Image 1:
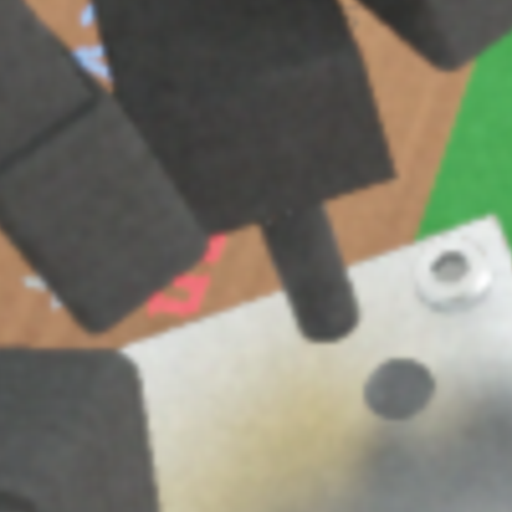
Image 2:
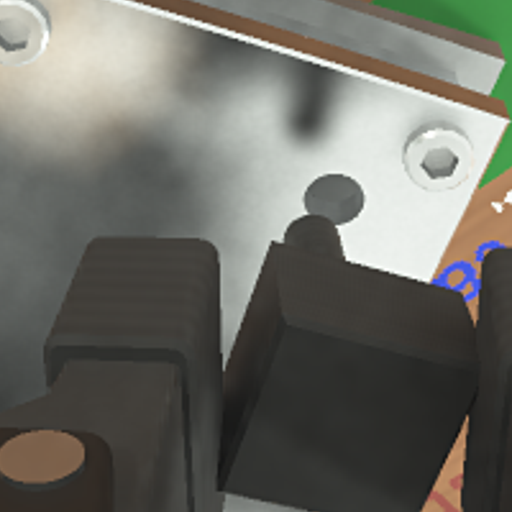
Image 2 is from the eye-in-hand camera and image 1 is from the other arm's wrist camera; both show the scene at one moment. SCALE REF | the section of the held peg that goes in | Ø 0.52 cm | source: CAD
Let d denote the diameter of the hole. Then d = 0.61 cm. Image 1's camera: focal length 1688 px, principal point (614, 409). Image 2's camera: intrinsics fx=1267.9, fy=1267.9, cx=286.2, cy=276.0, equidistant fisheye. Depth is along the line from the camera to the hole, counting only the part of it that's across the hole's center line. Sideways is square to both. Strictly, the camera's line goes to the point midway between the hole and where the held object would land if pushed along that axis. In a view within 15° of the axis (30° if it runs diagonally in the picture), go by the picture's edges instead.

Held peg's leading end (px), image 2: (311, 240)
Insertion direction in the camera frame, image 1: [0.08, 0.48, 0.87]
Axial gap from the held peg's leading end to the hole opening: 11 mm
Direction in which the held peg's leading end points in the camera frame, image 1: [0.10, 0.60, 0.80]
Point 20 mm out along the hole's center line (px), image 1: (346, 256)
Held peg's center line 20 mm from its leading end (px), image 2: (335, 354)
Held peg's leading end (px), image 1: (329, 318)
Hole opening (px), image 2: (334, 199)
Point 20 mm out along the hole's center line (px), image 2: (340, 320)
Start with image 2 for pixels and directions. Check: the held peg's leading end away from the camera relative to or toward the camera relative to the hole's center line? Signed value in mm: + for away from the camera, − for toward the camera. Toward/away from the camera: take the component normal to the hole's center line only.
-3
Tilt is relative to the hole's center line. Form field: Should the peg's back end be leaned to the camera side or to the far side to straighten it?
The back end should be leaned 7° to the far side.
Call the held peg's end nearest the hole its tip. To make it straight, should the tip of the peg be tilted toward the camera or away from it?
The tip should be tilted 7° toward the camera.
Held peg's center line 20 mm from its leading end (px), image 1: (261, 134)
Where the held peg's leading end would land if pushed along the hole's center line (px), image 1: (359, 386)
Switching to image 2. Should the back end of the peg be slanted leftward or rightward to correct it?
It should be slanted leftward.
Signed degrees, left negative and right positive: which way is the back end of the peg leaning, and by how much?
+5°
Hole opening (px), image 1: (398, 388)
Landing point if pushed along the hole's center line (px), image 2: (310, 178)
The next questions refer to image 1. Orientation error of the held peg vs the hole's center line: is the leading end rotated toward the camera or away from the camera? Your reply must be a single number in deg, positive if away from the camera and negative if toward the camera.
-8
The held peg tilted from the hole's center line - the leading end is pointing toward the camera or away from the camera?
Toward
